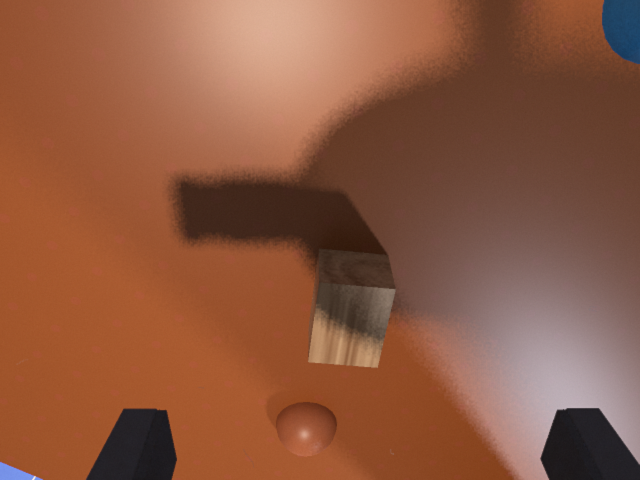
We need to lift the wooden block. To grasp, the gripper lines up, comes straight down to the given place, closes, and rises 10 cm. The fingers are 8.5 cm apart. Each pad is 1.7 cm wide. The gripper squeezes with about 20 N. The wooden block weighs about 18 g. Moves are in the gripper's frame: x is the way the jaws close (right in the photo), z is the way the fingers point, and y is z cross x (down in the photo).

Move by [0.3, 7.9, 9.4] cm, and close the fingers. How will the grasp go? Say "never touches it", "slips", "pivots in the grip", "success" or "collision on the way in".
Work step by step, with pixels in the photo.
Open fingertips: [251, 378] and [436, 378]
Their height above the table: 1.4 cm
Way in: clear.
Between the pads: nothing. They close 0.9 cm to the side of it.
Answer: never touches it
